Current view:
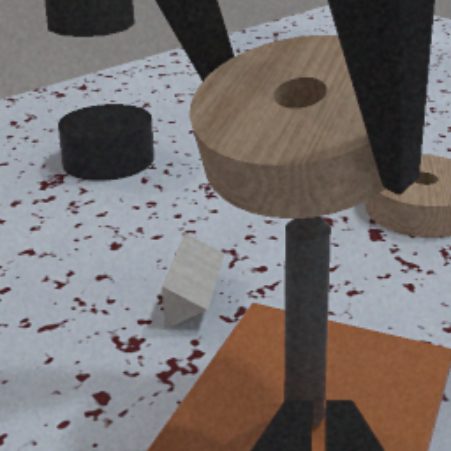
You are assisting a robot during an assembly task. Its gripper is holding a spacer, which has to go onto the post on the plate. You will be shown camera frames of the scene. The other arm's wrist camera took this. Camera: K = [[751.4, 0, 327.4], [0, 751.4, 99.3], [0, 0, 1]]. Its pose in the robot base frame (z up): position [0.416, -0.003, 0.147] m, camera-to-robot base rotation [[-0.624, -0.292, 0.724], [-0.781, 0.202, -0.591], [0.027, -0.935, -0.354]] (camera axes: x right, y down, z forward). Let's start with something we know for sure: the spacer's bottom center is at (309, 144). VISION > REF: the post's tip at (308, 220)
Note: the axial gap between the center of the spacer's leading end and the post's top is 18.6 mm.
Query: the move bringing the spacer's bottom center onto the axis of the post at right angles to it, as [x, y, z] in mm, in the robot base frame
[0.0, -0.1, 0.0]
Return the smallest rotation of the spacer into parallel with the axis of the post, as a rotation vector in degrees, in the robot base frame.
[16, 6, 0]
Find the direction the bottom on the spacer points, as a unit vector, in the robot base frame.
[0.10, -0.27, -0.96]
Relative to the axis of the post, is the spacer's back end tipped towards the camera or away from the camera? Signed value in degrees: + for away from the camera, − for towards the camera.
-14
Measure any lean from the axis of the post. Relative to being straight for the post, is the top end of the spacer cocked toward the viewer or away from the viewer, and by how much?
Toward the viewer, 14°
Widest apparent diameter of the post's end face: 28 px
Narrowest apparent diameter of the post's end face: 14 px
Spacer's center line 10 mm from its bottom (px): (302, 106)
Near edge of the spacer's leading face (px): (312, 218)
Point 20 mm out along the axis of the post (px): (309, 137)
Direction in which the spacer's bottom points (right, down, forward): [0.12, 0.81, 0.57]
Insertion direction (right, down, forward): [-0.03, 0.93, 0.35]
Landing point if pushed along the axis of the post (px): (307, 220)
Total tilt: 17 deg
